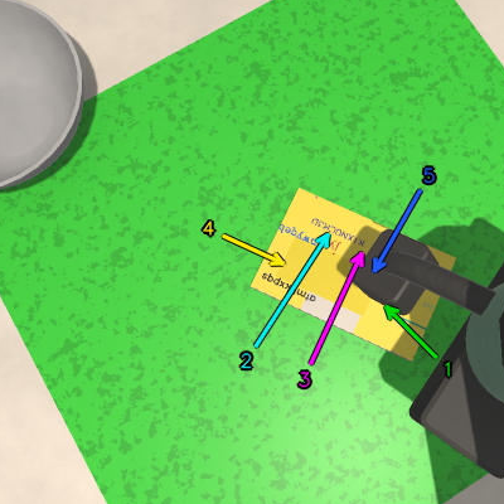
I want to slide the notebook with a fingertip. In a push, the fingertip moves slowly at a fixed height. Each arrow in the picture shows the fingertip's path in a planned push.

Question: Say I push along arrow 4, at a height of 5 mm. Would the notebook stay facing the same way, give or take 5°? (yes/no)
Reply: yes
